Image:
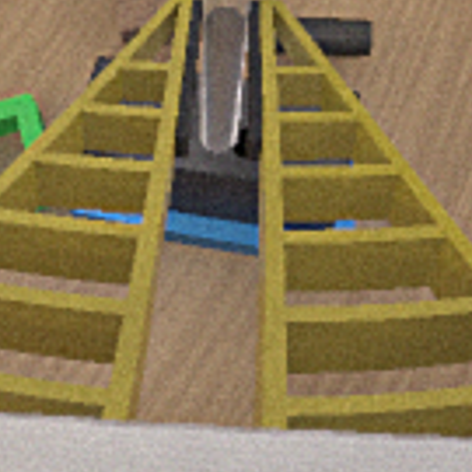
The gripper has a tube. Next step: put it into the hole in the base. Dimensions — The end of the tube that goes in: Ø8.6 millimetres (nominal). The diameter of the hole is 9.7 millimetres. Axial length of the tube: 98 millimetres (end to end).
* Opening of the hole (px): (249, 143)
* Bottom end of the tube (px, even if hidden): (218, 138)
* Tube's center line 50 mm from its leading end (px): (224, 33)
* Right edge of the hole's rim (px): (268, 141)
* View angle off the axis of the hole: 21°
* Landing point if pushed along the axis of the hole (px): (221, 162)
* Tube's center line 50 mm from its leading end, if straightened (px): (208, 45)

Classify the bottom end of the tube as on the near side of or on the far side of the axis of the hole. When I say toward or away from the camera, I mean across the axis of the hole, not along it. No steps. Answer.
Near side

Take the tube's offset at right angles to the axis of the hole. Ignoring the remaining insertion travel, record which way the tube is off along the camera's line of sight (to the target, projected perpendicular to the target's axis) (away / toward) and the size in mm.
Toward, 5.1 mm

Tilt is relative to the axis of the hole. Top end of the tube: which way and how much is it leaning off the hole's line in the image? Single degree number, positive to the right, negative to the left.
4°

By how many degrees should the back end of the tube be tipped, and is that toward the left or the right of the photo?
4°, toward the left.

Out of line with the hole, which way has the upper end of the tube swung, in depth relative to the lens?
Away from the lens

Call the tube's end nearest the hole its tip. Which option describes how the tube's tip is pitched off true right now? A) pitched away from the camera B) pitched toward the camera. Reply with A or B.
B
